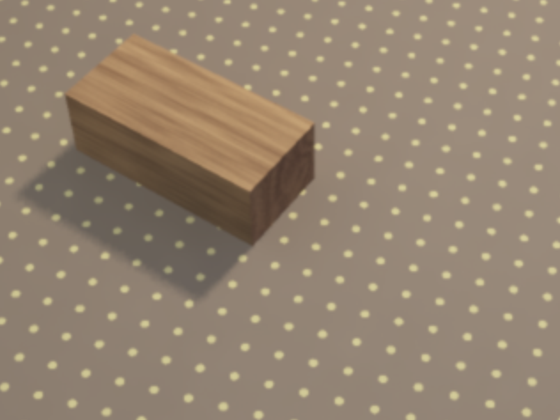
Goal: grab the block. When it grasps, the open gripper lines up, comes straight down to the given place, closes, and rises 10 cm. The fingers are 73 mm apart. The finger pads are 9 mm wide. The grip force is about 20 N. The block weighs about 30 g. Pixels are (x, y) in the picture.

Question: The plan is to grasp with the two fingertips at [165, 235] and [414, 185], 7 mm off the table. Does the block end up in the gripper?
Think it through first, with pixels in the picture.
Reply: Way in: clear.
The fingers overlap it by 17 mm from their tips.
They meet a corner or a slope.
That's too steep for friction to hold.
Answer: No
